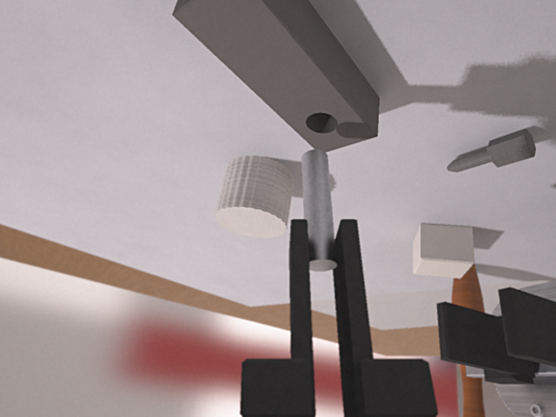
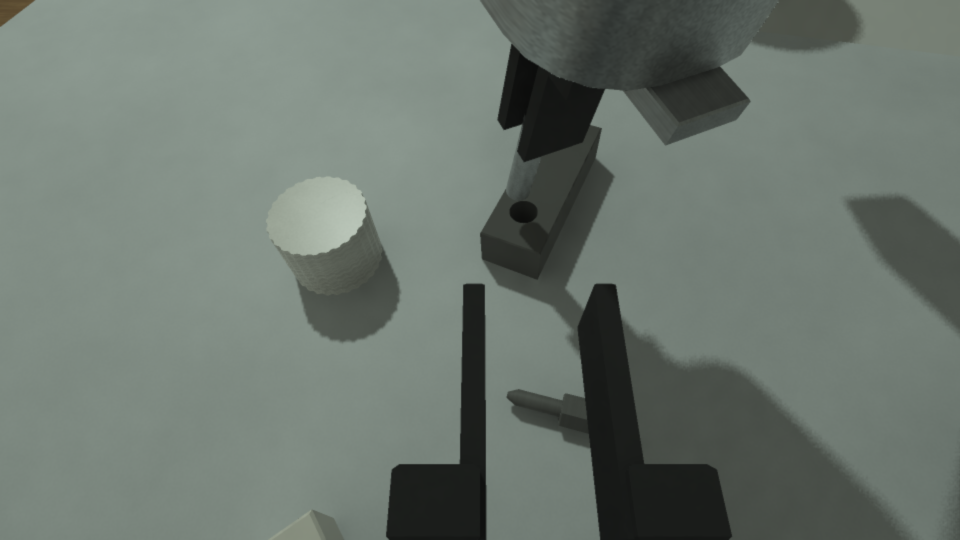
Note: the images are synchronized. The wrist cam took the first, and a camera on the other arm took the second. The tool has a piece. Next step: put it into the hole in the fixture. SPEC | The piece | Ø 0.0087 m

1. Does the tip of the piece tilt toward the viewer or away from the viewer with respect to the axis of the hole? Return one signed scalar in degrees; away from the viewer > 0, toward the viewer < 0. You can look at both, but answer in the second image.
5

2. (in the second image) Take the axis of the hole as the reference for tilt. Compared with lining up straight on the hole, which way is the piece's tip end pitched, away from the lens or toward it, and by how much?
Away from the lens, 5°

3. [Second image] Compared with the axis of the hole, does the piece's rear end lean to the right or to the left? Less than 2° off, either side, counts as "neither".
right

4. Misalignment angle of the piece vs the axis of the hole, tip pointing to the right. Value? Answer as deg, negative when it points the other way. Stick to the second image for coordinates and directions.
-9

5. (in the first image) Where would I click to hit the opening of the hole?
(321, 123)

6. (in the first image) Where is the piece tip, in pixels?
(314, 157)

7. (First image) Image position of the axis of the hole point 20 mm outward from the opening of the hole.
(315, 173)

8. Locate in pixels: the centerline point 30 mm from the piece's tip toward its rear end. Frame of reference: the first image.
(319, 239)

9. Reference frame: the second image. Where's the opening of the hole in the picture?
(523, 211)

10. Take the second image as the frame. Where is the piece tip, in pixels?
(517, 190)

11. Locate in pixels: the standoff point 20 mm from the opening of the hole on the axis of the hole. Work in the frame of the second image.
(525, 175)

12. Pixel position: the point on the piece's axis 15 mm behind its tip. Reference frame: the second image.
(525, 164)

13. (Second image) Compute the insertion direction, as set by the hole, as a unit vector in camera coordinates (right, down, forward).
[0.04, 0.53, 0.85]

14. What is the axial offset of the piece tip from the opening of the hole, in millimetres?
13 mm

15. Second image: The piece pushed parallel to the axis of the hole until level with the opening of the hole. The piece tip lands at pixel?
(517, 212)

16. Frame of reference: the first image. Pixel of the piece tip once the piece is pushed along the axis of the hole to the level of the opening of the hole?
(318, 127)

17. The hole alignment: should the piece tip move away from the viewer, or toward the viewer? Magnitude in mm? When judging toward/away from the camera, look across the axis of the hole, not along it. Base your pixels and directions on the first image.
toward, 2 mm

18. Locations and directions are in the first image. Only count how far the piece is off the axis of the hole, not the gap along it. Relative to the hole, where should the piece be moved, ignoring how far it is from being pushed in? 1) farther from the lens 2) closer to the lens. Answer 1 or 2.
2
